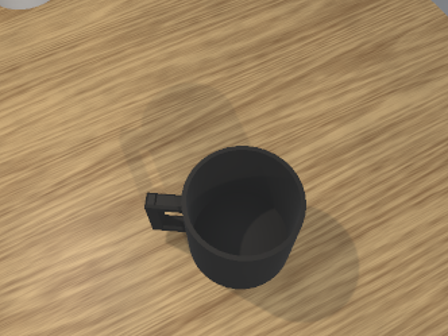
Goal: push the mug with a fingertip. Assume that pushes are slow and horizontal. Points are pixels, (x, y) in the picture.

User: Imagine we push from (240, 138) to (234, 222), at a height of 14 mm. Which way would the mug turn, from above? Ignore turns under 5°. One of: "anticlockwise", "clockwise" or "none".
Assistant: none
